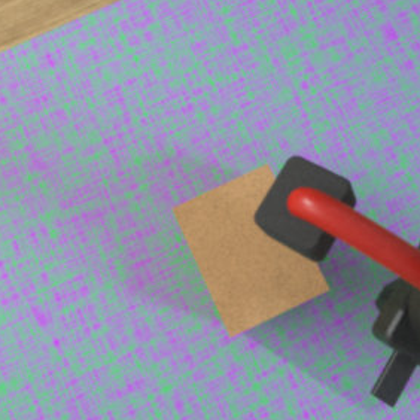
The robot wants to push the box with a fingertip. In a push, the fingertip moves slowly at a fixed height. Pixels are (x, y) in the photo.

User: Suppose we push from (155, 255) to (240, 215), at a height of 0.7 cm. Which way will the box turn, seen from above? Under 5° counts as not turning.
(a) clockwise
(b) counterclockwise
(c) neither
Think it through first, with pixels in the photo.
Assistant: In the photo, it goes mostly right.
The center of mass is at (249, 251).
The push's line passes above the center of mass.
Pushing right, above the center of mass, turns it clockwise.
Answer: a
